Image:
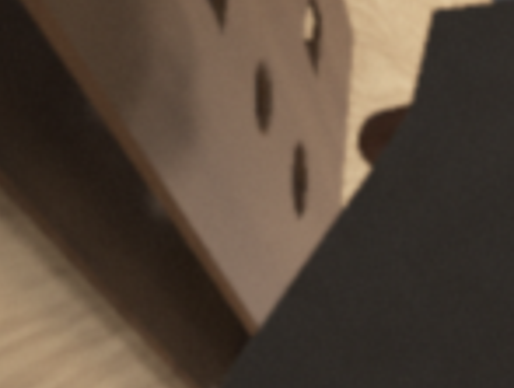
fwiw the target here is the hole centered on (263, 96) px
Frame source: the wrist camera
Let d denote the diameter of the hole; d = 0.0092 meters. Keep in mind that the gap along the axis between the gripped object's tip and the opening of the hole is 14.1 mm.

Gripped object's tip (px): [358, 148]
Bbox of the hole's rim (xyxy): [255, 60, 271, 131]
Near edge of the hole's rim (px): [255, 95]
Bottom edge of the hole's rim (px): [264, 131]
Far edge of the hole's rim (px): [271, 96]
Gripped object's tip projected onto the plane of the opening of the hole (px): [241, 149]
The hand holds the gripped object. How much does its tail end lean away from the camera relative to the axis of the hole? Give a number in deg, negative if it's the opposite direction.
-7.4
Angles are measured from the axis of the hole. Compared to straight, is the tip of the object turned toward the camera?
No
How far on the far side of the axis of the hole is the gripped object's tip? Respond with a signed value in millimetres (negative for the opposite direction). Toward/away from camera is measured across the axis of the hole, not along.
-11.8
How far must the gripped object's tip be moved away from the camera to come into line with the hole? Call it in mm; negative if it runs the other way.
11.8
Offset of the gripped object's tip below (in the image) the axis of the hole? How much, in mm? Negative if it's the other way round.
6.6
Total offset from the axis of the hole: 13.5 mm
